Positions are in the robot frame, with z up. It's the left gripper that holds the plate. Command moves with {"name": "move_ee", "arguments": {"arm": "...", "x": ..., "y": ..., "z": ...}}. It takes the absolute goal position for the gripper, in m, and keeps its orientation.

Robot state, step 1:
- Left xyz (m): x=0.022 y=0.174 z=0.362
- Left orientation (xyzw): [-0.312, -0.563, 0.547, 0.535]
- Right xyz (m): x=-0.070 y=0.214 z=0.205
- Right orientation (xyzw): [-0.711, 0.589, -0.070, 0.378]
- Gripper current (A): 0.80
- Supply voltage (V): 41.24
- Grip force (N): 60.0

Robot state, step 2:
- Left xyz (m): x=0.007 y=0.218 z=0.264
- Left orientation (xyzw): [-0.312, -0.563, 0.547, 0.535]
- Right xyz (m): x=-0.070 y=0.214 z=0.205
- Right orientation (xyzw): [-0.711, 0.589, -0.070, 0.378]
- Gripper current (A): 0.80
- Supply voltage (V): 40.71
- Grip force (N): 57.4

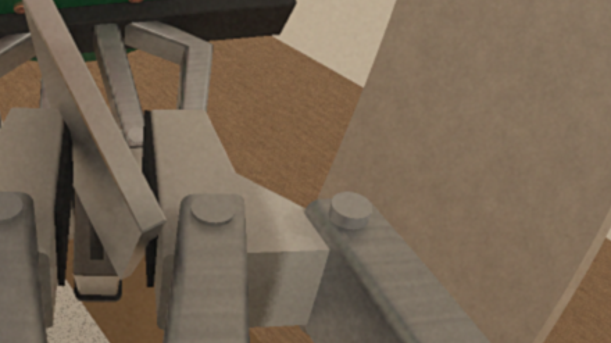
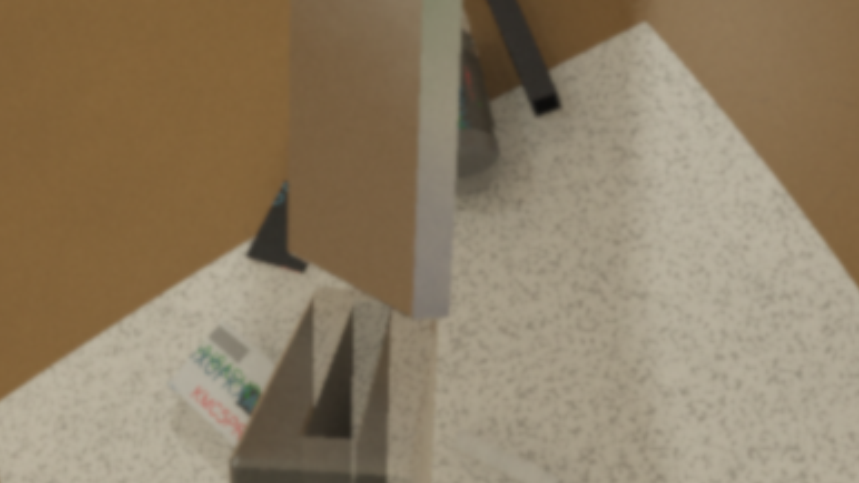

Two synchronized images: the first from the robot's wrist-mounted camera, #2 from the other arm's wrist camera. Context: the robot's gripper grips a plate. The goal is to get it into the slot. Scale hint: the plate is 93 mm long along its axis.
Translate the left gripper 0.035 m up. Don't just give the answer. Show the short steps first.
Now at x=0.007 y=0.218 z=0.264
Move by x=0.000 y=0.000 z=0.035
x: 0.007 + 0.000 = 0.007
y: 0.218 + 0.000 = 0.218
z: 0.264 + 0.035 = 0.299
So: {"name": "move_ee", "arguments": {"arm": "left", "x": 0.007, "y": 0.218, "z": 0.299}}

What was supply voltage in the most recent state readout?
40.71 V
